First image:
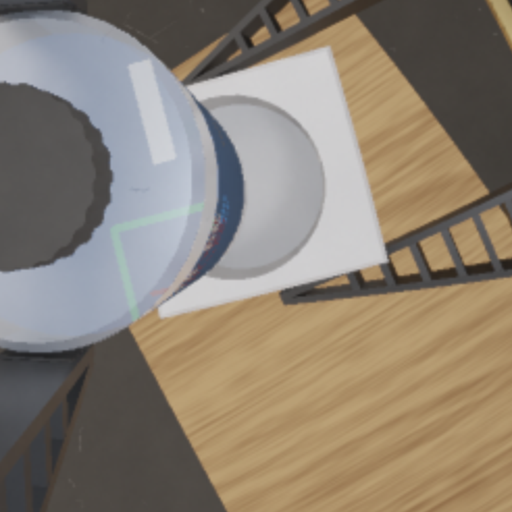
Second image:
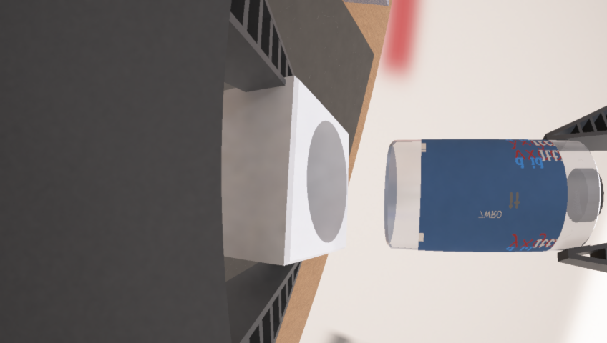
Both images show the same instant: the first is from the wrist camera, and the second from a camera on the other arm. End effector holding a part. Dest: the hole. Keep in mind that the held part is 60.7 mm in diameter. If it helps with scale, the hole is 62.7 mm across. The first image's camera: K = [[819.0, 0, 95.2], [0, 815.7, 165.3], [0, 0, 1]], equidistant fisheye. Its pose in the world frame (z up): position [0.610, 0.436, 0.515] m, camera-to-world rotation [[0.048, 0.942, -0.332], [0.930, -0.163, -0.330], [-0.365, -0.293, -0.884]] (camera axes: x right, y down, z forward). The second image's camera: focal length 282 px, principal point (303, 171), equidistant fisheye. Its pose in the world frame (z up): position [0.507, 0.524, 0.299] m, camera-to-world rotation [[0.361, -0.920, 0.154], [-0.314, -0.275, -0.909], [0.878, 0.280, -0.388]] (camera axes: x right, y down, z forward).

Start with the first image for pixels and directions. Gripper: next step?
Tilt the part's tail end 2° down in the image, pivoting on its leading end. Move the part 23.1 mm right and 1.5 mm up in the image. Then guide it straight in.
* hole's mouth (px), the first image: (232, 187)
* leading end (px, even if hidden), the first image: (148, 193)
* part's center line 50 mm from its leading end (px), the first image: (111, 189)
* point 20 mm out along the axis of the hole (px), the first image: (227, 188)
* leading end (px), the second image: (391, 194)
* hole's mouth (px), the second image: (330, 181)
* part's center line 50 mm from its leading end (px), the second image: (479, 195)
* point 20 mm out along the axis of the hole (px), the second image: (369, 180)
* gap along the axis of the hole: 28.7 mm
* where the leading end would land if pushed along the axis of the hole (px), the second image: (342, 194)
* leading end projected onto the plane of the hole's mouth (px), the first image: (164, 191)
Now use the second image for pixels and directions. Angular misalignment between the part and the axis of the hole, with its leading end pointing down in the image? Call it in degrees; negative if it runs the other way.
-2
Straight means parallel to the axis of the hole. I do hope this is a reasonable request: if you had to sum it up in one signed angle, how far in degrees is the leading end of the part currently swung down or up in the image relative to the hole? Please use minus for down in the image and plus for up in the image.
+2°
